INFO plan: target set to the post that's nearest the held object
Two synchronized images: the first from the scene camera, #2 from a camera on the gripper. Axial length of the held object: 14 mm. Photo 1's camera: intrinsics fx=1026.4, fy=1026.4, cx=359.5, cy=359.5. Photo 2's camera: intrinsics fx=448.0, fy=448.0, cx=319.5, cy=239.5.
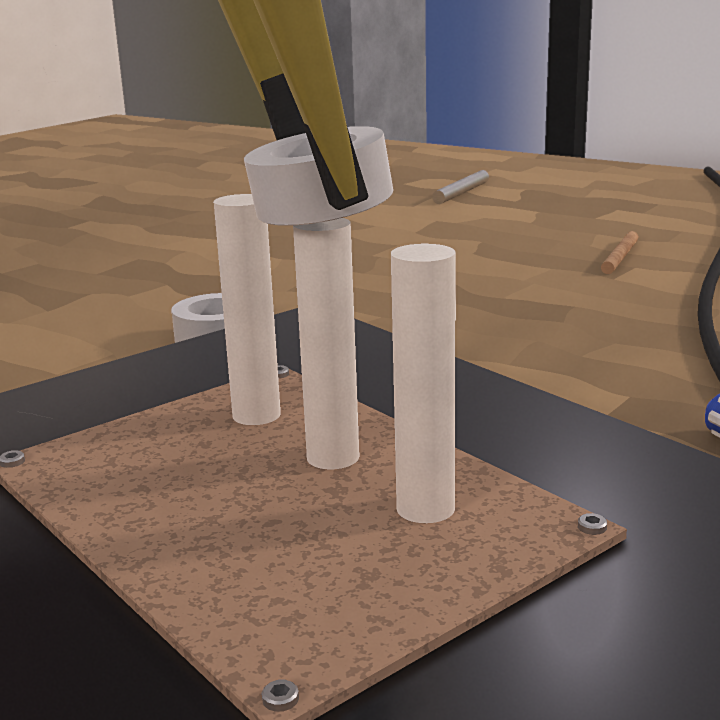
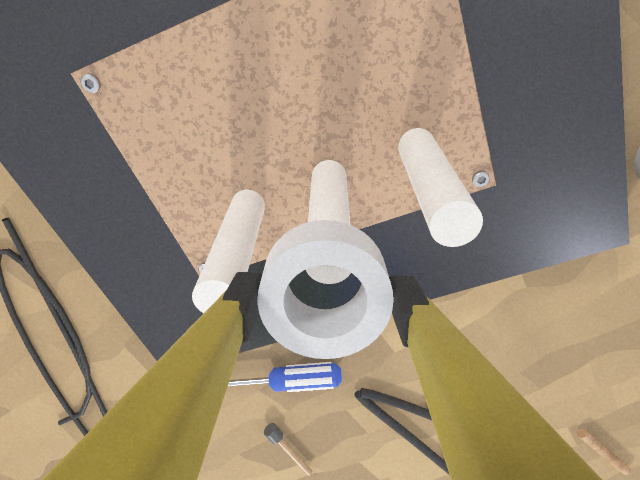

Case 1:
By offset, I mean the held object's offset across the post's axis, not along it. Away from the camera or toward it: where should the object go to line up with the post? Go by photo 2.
Toward it
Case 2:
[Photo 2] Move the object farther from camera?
No
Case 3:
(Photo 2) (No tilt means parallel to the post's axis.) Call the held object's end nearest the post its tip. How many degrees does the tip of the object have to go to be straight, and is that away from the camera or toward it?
8.4°, toward the camera
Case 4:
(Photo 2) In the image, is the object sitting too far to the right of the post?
No
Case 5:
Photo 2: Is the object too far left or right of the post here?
left
